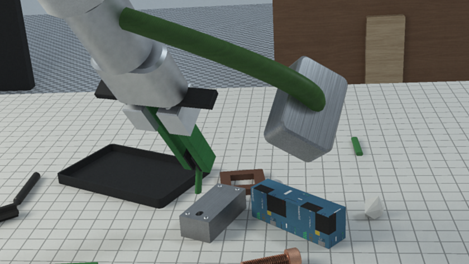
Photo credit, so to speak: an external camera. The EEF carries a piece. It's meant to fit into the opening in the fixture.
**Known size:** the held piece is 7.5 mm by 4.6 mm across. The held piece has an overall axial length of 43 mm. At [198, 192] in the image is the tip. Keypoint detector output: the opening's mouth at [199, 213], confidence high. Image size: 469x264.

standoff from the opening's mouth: 18.9 mm
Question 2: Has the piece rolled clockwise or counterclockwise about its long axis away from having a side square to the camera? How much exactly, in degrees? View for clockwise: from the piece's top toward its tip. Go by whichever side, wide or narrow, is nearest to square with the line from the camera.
Can't tell exactly from this view: somewhere between 49.0° clockwise and 5.0° counterclockwise. I'd look again from closer, or from another side.
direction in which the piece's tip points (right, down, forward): [-0.05, 0.95, 0.30]
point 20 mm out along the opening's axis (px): [197, 192]
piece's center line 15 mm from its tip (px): [199, 176]
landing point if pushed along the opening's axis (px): [199, 212]
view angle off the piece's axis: 67.6°
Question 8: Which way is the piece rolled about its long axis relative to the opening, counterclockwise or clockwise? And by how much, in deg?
Hard to tell from this view: probably between 22.0° clockwise and 32.0° counterclockwise. A closer look or another angle would help.
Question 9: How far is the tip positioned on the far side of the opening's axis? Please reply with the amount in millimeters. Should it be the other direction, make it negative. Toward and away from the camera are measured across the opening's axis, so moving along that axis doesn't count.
2.4
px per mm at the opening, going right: 1.2
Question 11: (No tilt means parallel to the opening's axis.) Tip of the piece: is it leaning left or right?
Left.
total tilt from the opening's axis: 8.2°
